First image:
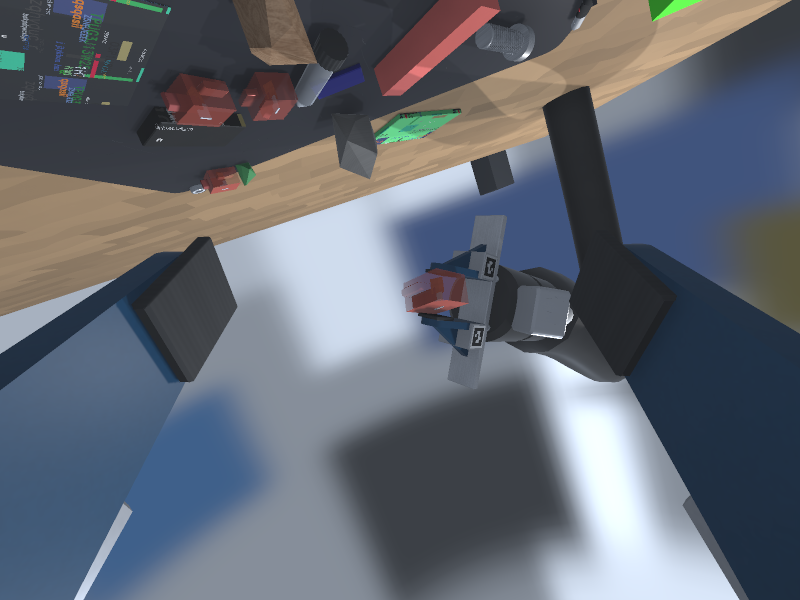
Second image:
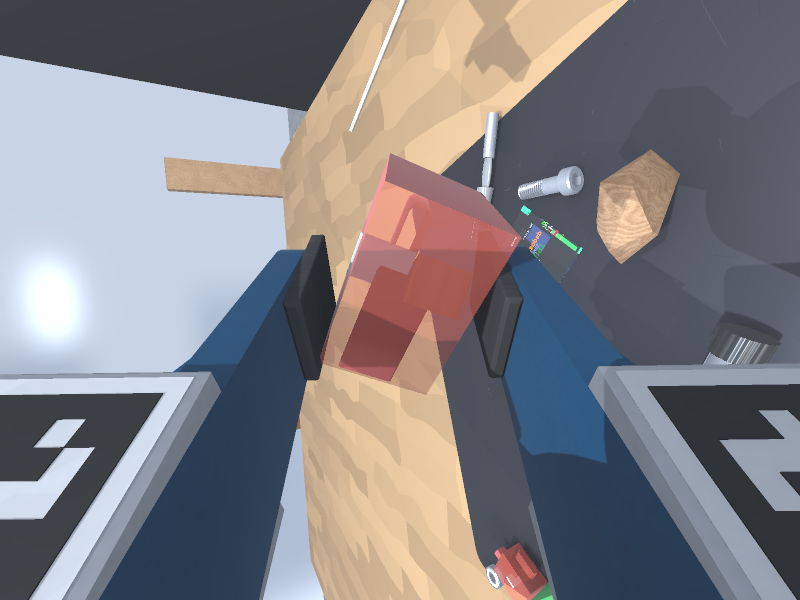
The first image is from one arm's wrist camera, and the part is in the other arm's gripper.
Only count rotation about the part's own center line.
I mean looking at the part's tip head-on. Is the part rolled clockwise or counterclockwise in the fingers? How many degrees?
23° counterclockwise
